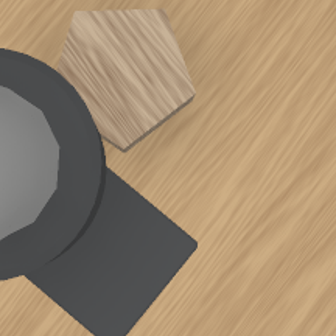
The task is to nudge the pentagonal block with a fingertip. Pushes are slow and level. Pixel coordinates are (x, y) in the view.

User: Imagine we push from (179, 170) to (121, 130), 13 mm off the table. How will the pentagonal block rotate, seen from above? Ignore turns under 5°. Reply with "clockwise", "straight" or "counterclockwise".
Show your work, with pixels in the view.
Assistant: In the view, it goes mostly left.
The center of mass is at (122, 76).
The push's line passes below the center of mass.
Pushing left, below the center of mass, turns it clockwise.
Answer: clockwise
